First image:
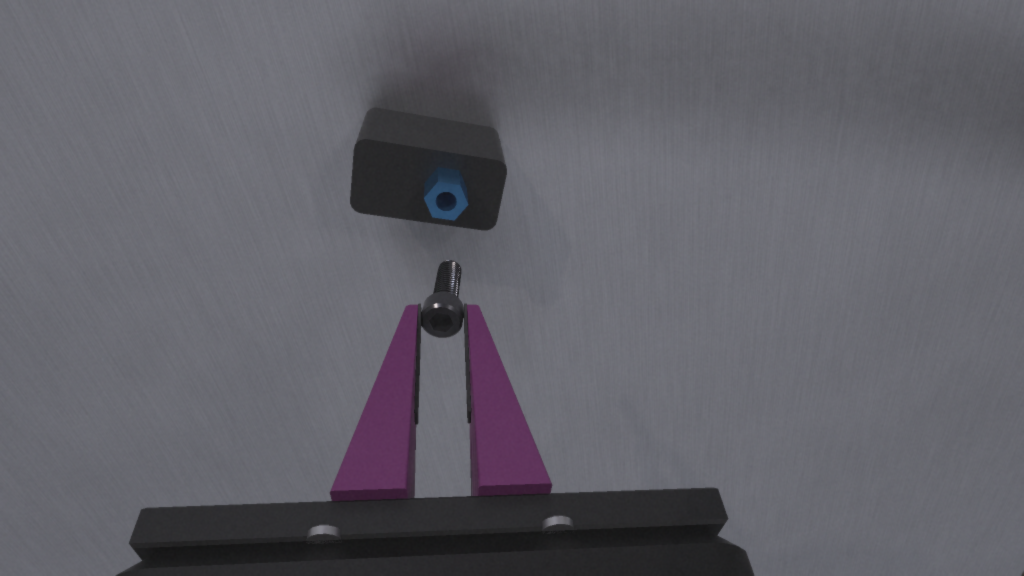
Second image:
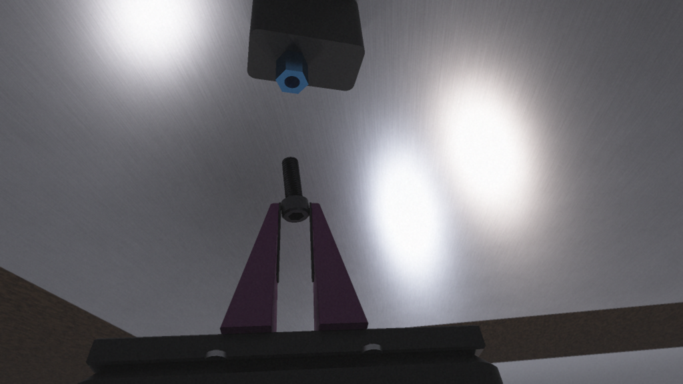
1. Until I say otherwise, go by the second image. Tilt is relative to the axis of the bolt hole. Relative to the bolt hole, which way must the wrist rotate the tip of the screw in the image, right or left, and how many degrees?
Right, 5.3 degrees
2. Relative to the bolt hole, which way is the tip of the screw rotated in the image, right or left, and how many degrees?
Left, 5.3 degrees
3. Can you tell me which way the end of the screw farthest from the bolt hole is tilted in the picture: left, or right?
Right
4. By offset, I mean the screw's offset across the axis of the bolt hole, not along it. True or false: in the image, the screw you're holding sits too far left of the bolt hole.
True
